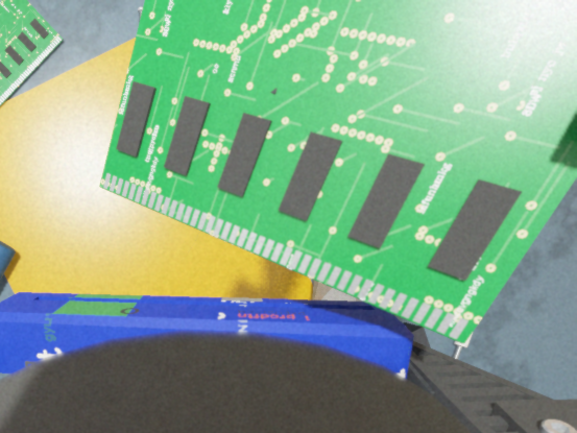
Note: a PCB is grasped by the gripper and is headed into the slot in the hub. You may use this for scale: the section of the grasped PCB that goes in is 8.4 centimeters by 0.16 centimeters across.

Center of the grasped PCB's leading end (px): (248, 250)
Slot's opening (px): (192, 302)
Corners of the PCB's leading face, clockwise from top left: (104, 189), (108, 190), (450, 337), (451, 339)
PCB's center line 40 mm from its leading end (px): (333, 40)
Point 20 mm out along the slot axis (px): (191, 222)
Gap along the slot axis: 15.1 mm
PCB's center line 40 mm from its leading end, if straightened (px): (256, 31)
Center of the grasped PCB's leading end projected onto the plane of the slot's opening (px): (245, 317)
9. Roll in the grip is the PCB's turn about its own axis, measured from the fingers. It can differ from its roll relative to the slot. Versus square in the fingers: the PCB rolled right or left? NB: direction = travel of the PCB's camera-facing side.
Right
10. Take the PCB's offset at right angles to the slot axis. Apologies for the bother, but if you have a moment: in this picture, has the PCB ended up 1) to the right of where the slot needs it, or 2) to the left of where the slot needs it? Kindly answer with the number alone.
1
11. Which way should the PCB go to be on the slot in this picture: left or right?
left
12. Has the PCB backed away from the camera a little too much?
No
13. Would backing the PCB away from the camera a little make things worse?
No
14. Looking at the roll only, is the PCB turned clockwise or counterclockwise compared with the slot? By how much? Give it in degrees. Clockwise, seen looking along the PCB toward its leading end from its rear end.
Clockwise, 21 deg
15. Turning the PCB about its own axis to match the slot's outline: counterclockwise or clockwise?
Counterclockwise
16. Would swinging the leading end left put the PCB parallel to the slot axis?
No
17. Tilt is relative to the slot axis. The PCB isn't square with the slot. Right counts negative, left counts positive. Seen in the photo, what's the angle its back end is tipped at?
-20°
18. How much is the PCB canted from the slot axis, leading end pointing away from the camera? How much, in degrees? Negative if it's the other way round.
1
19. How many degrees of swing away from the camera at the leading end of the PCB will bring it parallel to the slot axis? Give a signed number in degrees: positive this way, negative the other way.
-1
